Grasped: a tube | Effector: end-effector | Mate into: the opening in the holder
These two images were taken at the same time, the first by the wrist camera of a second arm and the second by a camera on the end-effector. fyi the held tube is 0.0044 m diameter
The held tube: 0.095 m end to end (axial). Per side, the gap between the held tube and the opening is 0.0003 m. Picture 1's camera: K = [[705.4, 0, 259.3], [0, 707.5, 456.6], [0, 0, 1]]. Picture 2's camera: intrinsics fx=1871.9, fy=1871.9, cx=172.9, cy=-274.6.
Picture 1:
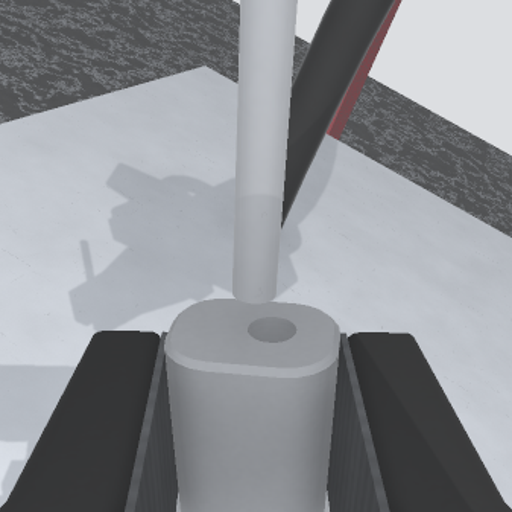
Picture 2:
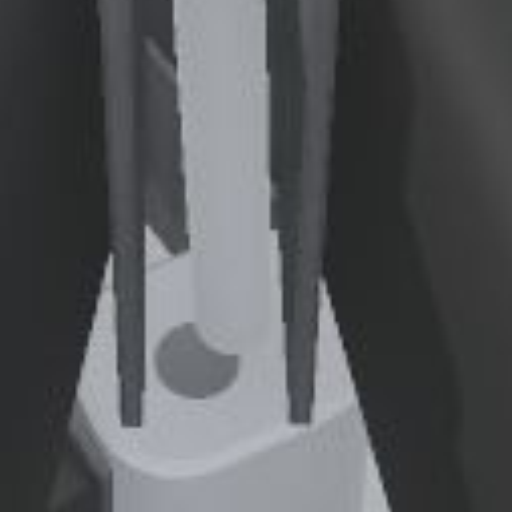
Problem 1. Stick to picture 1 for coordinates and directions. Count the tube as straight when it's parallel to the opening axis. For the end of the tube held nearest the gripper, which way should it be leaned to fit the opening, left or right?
left
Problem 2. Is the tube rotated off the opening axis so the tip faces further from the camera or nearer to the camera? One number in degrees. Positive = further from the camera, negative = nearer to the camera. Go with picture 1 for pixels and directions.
-1
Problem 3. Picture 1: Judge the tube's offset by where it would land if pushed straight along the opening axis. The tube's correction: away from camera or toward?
Toward the camera.
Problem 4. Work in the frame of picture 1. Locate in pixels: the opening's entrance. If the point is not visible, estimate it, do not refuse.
(272, 329)
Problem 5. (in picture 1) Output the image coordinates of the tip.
(254, 293)
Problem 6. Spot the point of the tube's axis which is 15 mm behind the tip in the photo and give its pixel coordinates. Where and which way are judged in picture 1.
(262, 135)
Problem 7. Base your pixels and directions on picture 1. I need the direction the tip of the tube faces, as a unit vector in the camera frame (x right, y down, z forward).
[-0.05, 0.76, 0.65]
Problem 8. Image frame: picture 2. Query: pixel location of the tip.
(233, 319)
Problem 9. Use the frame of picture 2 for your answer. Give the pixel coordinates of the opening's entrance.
(197, 359)
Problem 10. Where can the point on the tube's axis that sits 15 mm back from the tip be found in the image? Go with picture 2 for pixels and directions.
(226, 159)
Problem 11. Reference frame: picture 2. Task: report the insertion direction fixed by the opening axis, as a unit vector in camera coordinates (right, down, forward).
[0.01, 0.78, 0.62]
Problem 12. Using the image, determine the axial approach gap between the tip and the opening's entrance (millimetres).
4
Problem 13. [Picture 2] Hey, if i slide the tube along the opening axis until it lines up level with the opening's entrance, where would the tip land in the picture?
(232, 356)
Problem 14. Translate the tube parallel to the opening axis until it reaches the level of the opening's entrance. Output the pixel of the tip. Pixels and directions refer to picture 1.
(254, 324)
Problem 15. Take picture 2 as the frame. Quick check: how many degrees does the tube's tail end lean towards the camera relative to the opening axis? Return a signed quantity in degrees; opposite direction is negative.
+2
